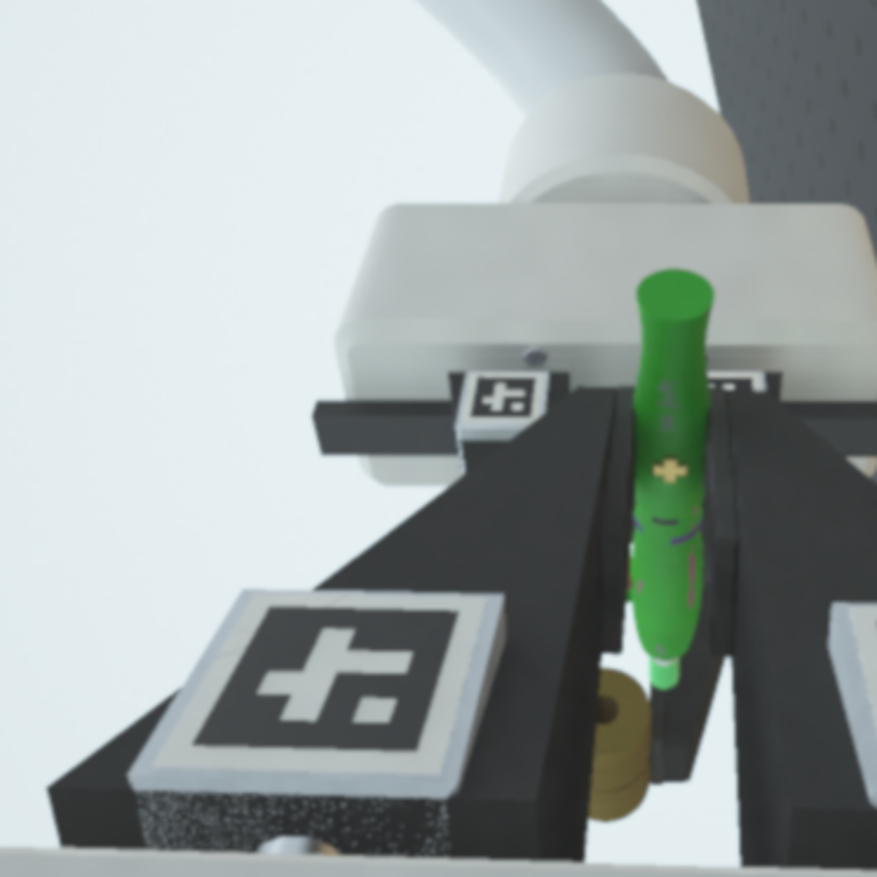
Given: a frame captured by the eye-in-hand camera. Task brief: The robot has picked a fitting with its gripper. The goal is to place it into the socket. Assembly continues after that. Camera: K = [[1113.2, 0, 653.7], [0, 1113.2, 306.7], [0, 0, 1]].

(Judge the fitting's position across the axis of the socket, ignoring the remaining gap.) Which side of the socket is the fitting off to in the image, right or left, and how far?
Right, 9.3 mm
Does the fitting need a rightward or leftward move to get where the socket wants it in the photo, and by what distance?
Leftward, 9.3 mm
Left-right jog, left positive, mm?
9.3 mm
